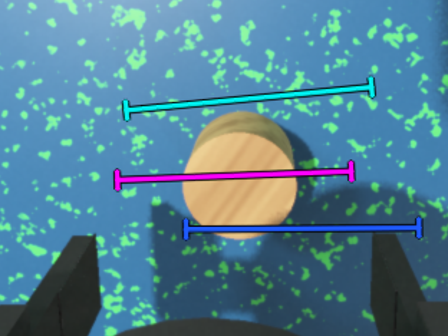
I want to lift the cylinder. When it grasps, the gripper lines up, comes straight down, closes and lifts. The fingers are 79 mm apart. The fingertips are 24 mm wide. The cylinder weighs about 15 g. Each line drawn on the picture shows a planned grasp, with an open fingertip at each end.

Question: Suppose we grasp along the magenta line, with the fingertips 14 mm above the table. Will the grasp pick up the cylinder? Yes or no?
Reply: Yes
